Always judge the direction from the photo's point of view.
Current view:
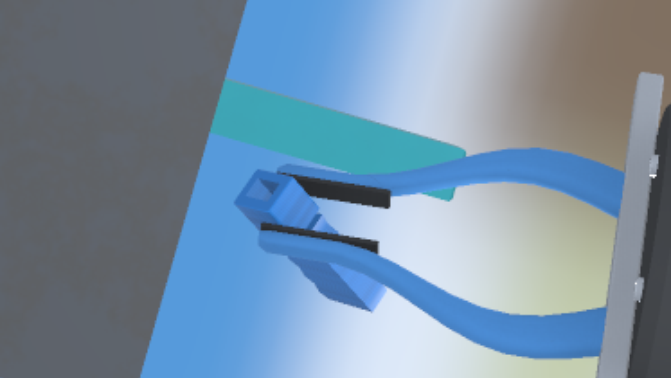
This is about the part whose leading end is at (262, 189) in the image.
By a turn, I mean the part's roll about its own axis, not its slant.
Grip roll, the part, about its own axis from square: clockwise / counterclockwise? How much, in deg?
clockwise, 26°
